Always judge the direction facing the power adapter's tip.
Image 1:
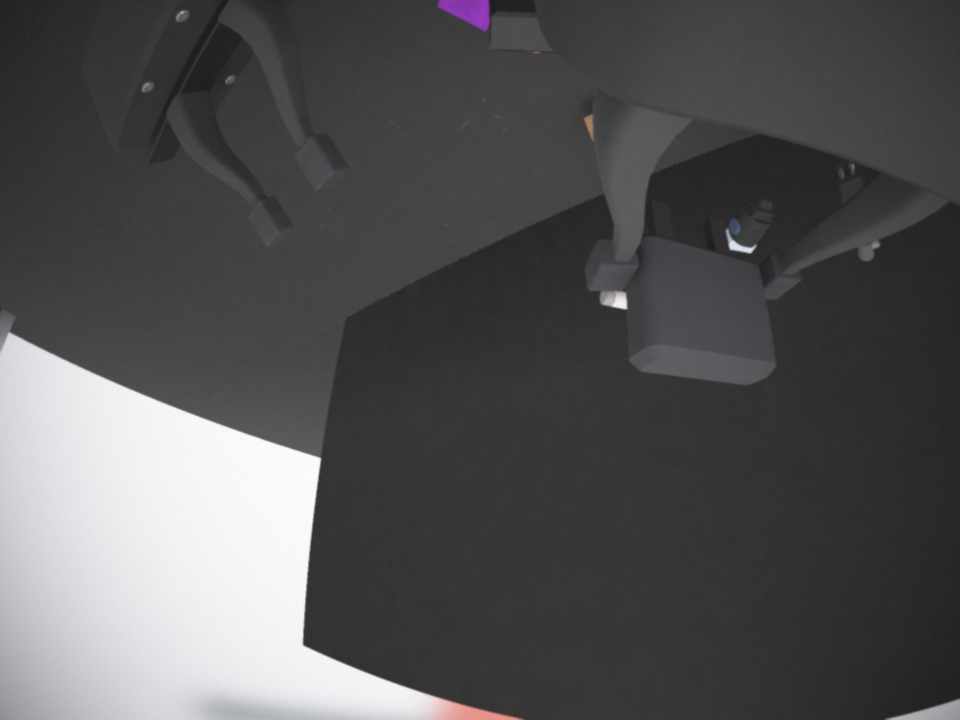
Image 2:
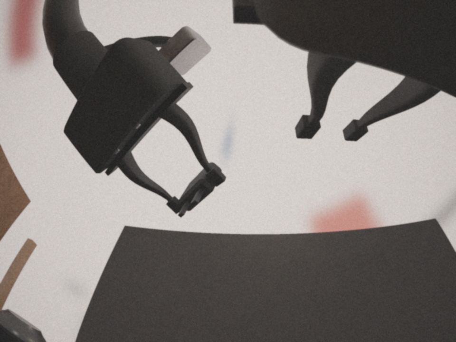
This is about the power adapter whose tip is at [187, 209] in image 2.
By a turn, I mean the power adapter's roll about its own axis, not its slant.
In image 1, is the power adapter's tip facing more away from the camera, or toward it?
away

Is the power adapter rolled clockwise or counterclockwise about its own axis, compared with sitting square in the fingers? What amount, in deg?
counterclockwise, 8 degrees
